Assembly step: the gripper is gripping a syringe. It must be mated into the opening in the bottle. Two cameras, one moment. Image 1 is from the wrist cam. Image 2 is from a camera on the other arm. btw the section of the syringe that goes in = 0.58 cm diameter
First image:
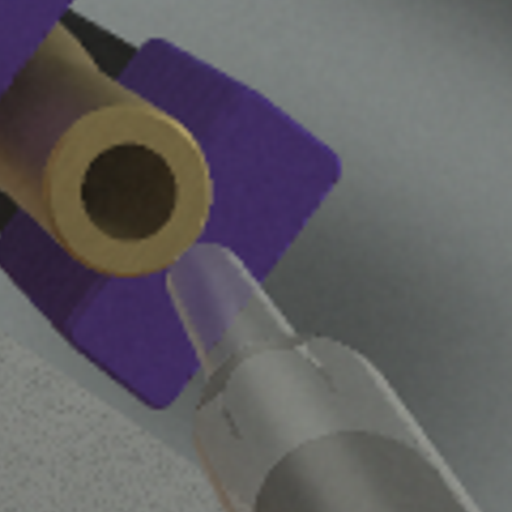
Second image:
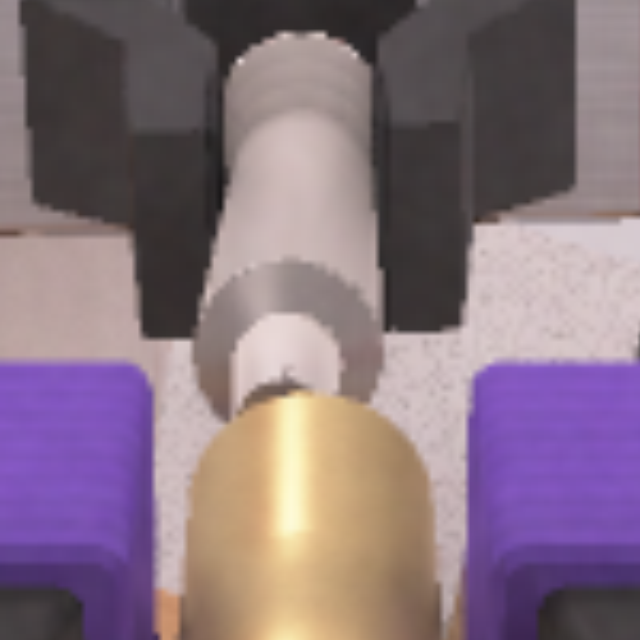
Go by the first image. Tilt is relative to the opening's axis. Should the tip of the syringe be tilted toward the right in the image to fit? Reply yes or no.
no
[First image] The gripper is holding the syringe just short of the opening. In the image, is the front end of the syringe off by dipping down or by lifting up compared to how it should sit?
up
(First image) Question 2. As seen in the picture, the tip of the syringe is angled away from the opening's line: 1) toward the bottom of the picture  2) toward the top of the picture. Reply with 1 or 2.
2
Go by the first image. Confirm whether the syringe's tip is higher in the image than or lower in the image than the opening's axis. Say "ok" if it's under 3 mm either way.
ok
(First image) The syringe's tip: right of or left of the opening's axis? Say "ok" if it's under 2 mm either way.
ok
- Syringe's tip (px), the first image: (206, 280)
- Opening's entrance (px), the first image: (129, 192)
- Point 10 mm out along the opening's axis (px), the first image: (186, 238)
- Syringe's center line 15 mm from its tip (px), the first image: (283, 409)
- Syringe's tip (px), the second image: (282, 426)
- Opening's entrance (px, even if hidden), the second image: (311, 503)
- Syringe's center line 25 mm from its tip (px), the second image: (290, 326)
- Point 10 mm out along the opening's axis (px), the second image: (311, 419)
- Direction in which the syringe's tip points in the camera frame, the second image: [-0.01, 0.28, -0.96]
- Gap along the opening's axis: 12.1 mm
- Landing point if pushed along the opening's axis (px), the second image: (279, 528)
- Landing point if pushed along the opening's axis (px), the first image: (134, 221)
